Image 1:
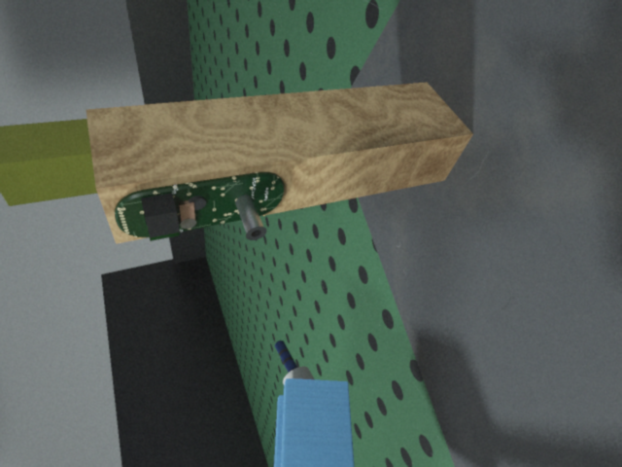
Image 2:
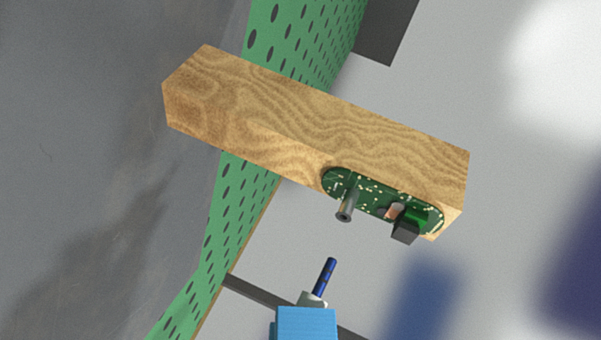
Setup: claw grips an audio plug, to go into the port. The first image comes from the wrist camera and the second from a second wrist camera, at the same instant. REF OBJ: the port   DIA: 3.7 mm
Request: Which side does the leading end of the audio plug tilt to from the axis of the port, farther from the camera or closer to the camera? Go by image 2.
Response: closer

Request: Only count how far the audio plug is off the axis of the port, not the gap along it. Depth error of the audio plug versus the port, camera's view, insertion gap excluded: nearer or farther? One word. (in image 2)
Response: nearer

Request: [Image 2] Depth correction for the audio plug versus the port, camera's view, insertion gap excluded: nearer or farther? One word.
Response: farther

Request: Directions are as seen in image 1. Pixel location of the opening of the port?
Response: [256, 233]

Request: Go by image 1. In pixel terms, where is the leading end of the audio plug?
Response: [278, 342]

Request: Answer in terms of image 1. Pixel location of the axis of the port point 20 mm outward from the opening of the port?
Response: [275, 282]

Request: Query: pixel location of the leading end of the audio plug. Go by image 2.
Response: [333, 258]

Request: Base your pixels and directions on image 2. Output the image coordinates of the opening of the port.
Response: [343, 217]

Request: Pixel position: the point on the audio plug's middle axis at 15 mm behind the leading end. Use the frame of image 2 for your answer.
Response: [313, 300]

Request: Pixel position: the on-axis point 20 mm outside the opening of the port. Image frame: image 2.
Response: [328, 255]

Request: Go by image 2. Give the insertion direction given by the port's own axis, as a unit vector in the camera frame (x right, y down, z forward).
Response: [0.37, -0.70, 0.62]

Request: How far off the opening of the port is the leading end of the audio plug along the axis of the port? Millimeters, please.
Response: 32 mm

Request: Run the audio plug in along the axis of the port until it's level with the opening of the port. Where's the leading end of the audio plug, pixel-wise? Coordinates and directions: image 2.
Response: [358, 190]

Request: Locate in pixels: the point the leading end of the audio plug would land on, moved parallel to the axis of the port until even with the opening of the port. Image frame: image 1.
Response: [251, 267]
